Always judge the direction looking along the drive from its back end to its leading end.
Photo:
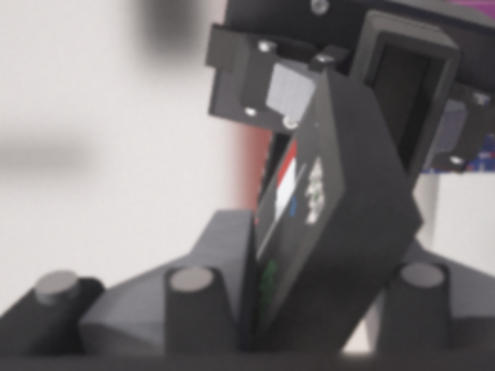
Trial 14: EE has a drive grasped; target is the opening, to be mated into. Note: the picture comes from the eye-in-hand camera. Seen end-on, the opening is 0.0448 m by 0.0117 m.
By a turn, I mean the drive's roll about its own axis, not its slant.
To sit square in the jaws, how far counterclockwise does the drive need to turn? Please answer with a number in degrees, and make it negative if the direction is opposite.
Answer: 26
